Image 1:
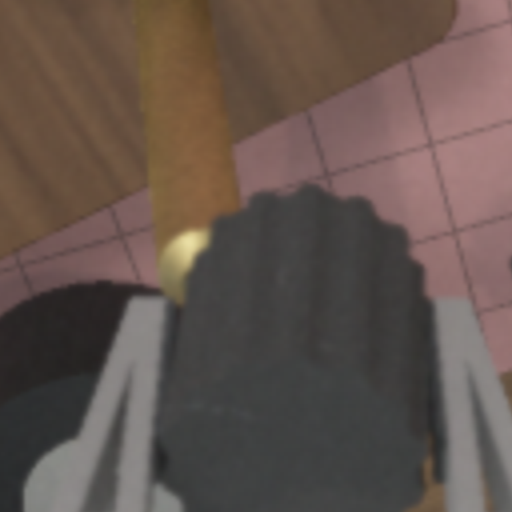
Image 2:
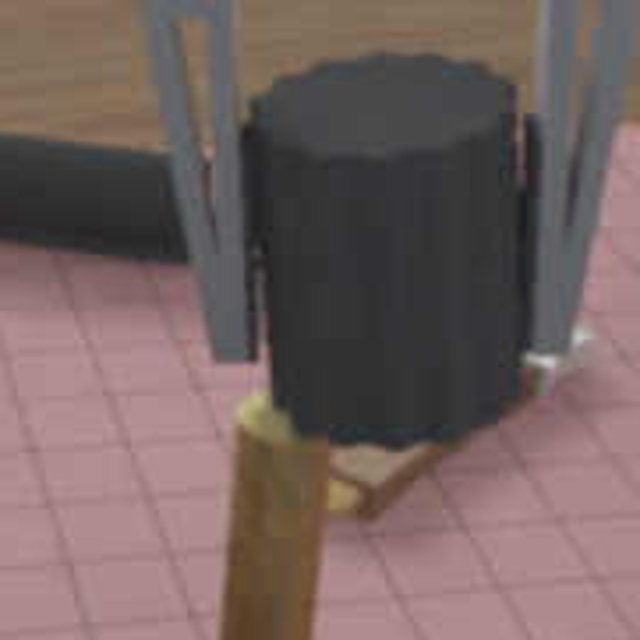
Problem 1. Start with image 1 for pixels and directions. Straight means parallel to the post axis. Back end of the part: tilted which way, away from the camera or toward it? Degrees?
Toward the camera, 2°
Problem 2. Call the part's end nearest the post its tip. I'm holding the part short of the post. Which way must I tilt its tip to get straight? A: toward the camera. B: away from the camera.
A
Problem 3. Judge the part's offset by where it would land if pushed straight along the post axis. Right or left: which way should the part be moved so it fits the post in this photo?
left
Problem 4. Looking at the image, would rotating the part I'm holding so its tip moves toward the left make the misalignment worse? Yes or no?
No
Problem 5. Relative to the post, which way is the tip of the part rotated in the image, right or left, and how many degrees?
Right, 9 degrees
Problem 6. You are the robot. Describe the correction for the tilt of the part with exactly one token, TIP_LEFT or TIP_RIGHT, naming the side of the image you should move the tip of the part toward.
TIP_LEFT
